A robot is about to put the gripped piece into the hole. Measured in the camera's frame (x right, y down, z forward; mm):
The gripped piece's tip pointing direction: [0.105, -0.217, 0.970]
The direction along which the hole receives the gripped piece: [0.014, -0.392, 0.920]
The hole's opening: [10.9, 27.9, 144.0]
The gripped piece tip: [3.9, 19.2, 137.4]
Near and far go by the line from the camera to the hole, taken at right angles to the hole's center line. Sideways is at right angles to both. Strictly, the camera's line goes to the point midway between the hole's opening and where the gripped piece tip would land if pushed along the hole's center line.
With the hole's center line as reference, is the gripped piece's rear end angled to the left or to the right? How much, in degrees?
Left, 4.5°
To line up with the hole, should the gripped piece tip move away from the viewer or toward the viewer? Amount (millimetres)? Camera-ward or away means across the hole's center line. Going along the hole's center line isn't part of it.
Away, 11.0 mm
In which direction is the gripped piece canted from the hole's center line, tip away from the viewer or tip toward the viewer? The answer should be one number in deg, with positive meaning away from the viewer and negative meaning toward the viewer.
+10.8
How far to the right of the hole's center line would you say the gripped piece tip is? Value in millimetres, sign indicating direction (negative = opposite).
-6.1
